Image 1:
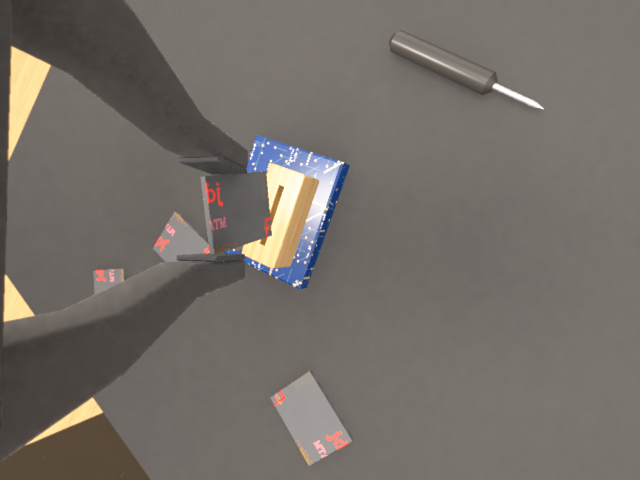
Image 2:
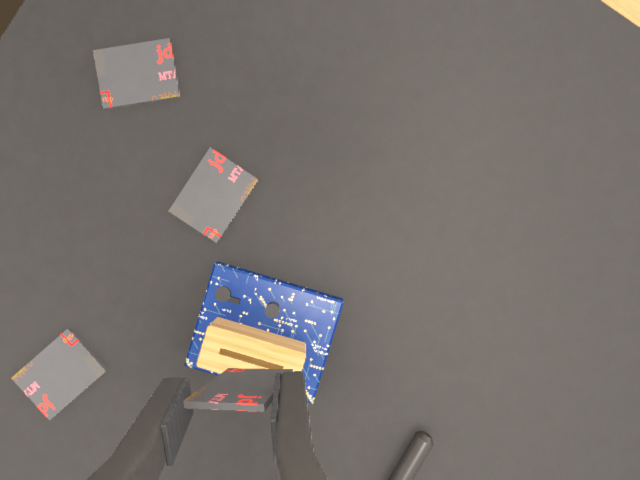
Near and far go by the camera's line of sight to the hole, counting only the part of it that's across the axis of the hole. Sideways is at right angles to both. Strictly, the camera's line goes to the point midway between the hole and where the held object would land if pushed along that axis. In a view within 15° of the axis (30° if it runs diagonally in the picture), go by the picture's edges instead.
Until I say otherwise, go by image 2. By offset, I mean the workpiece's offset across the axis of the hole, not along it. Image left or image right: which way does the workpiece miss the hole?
Image right

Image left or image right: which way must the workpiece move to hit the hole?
Image left

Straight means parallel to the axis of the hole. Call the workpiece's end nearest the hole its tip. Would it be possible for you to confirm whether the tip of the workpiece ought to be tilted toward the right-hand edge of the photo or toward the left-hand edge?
It ought to be tilted toward the left-hand edge.

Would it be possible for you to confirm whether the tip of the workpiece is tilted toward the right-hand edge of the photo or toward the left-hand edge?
It is tilted toward the right-hand edge.

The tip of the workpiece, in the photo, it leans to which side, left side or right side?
right

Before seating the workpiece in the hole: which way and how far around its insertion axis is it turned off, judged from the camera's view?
counterclockwise 20°

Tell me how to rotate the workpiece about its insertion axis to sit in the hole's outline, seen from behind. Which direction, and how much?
Clockwise, 20 degrees

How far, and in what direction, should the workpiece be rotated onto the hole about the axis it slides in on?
20 degrees clockwise
